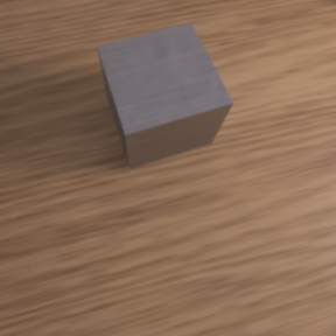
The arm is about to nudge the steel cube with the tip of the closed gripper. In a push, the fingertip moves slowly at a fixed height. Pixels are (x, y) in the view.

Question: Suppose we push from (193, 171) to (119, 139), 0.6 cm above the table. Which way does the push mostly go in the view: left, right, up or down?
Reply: left

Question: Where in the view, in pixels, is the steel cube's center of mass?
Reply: (158, 98)

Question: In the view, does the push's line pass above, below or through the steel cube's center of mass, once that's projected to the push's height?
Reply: Below it

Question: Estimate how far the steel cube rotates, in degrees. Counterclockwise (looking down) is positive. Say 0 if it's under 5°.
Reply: -30
